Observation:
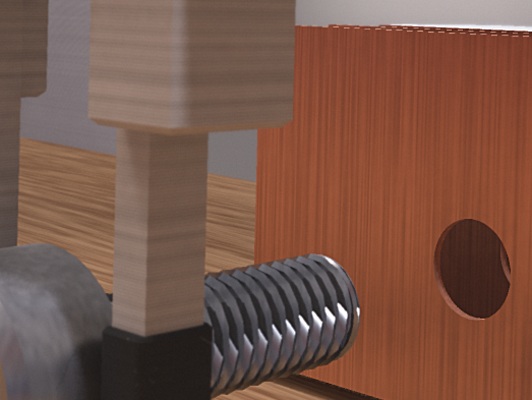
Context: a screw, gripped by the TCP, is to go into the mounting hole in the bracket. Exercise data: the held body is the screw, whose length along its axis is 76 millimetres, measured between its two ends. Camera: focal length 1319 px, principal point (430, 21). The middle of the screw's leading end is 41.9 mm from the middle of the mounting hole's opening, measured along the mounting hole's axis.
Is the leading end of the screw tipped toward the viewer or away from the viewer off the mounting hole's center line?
away
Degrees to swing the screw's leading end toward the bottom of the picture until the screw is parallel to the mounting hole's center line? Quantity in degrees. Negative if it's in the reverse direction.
1
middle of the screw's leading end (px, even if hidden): (322, 307)
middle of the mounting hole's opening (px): (471, 269)
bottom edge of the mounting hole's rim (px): (481, 319)
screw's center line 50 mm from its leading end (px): (93, 363)
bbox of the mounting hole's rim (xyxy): [433, 218, 510, 320]
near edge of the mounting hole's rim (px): (509, 261)
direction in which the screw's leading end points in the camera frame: [0.63, 0.00, 0.78]
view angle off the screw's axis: 45°
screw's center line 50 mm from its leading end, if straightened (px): (82, 358)
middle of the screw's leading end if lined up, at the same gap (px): (321, 300)
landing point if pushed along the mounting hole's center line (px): (471, 275)
